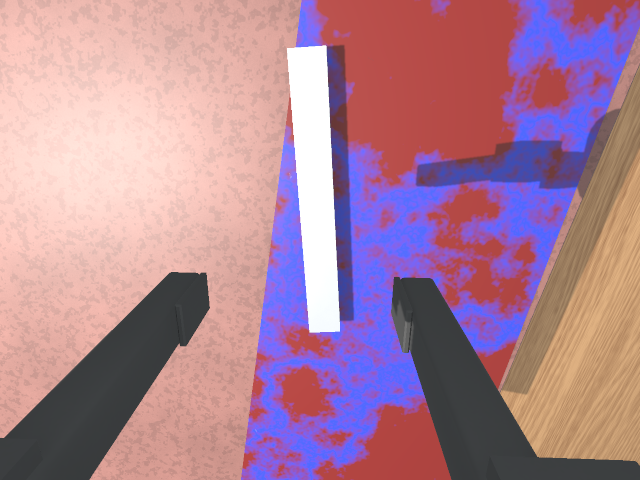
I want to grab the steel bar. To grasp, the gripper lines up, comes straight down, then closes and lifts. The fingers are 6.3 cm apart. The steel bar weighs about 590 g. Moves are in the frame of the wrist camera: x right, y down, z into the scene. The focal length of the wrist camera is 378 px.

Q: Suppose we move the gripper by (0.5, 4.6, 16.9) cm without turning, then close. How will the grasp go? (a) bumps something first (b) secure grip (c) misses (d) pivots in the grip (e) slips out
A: d

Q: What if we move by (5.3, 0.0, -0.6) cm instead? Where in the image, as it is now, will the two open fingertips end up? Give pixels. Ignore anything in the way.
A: (365, 292) and (560, 297)

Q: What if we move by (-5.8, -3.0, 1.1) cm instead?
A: (63, 207) and (230, 210)

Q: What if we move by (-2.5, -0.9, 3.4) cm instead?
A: (173, 258) and (318, 261)

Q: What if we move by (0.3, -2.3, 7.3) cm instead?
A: (254, 228) and (372, 230)
